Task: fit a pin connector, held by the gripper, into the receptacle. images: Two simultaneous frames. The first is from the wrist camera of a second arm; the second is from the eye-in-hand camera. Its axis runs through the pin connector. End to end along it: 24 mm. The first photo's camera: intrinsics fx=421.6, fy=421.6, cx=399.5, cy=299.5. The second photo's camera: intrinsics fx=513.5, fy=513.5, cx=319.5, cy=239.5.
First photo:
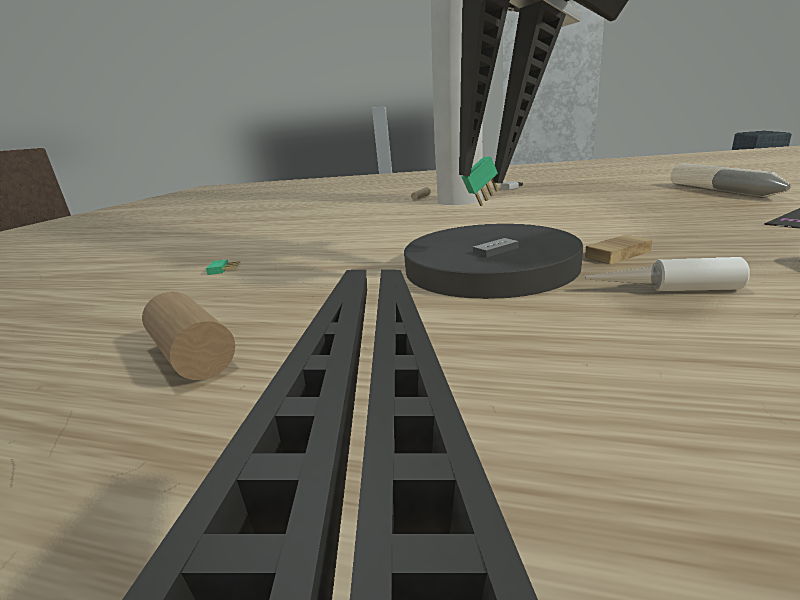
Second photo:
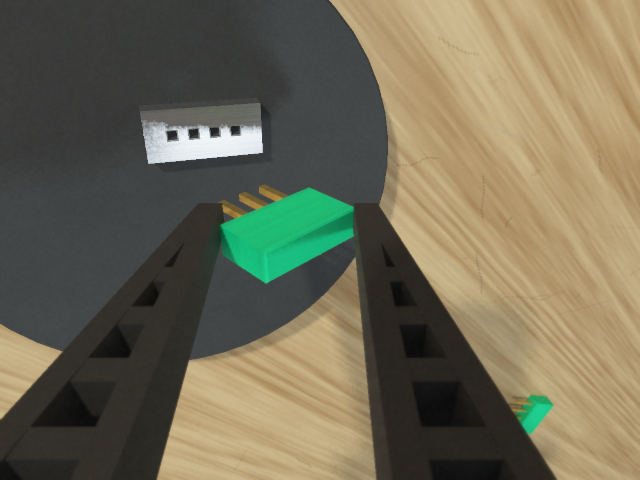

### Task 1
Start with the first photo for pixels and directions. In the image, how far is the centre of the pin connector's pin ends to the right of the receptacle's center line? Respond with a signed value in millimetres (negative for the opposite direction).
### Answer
-4
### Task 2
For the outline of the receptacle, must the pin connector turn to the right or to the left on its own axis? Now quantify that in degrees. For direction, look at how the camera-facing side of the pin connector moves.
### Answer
left, 1°
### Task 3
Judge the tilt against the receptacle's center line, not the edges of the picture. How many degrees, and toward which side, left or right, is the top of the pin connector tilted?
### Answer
19 degrees, left
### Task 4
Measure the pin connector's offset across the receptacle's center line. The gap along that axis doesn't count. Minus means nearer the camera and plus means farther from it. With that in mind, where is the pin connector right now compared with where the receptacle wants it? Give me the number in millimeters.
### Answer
+2 mm
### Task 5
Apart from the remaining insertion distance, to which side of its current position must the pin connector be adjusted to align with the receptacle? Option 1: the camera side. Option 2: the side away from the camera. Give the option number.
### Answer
1
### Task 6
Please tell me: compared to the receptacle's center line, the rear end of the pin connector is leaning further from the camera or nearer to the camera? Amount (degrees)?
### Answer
nearer, 20°
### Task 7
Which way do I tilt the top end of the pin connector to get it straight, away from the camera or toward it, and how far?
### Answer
Away from the camera, 20 degrees
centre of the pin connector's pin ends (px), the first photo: [489, 197]
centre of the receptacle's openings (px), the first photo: [495, 243]
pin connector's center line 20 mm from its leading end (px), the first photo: [478, 171]
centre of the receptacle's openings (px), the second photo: [204, 133]
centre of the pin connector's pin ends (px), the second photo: [232, 200]
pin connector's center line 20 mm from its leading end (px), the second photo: [299, 236]
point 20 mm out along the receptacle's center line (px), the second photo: [215, 164]
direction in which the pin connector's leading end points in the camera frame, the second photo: [-0.70, -0.37, 0.61]
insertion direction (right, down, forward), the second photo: [-0.29, -0.50, 0.81]
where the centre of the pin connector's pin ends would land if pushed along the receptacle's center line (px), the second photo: [213, 147]
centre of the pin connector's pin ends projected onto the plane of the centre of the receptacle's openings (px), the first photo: [489, 243]
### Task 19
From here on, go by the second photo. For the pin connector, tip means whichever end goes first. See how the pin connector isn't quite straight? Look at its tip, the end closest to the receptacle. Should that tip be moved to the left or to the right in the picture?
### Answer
Right
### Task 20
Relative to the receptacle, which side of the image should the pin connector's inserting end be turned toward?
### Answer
Right
